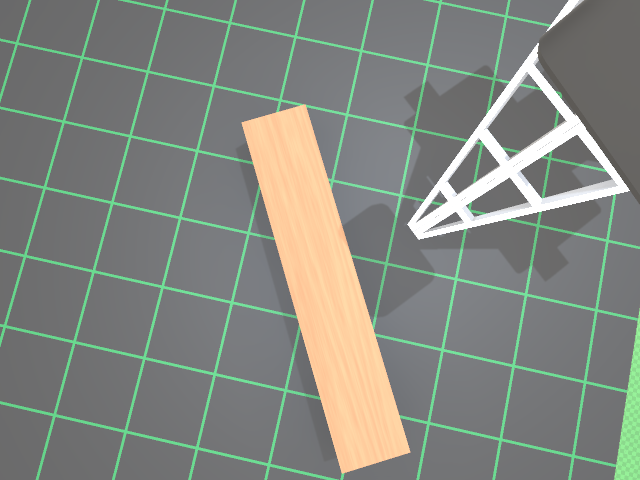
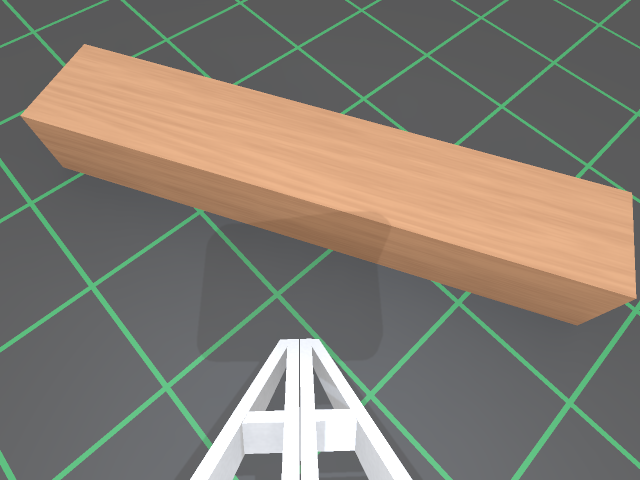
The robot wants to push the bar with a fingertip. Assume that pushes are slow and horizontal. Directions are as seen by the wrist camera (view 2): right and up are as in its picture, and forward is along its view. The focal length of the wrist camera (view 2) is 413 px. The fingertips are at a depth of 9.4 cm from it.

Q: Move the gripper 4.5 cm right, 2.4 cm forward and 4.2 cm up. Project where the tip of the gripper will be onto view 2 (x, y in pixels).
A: [463, 179]

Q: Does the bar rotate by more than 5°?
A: Yes

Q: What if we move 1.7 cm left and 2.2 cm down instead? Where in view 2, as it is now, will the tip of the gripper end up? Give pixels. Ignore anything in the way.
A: [226, 444]

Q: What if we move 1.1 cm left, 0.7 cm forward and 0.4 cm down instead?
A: [255, 358]
